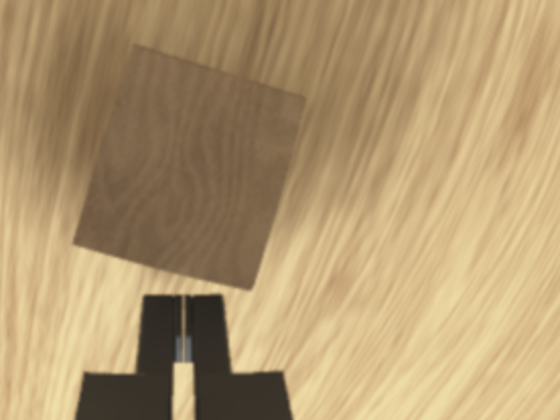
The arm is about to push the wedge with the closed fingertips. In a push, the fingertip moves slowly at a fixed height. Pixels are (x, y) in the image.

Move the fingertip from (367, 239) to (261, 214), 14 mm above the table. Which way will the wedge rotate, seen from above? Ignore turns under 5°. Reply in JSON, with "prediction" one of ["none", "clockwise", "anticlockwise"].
{"prediction": "none"}
